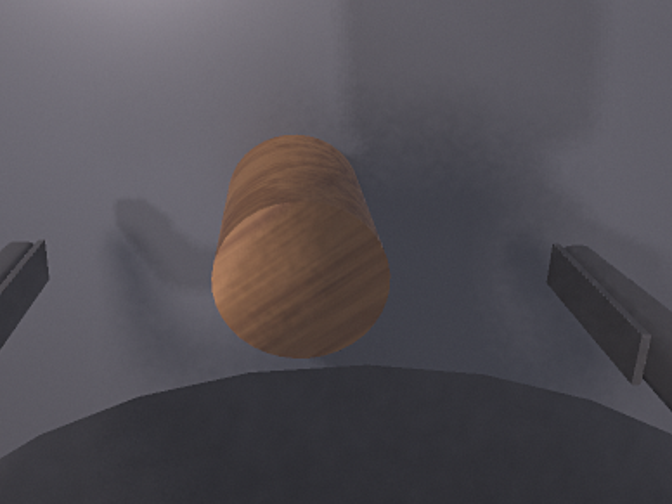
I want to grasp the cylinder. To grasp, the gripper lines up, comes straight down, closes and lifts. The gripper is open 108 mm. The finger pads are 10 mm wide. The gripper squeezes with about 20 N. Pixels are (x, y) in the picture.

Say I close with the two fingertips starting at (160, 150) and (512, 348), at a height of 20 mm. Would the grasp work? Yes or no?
Yes
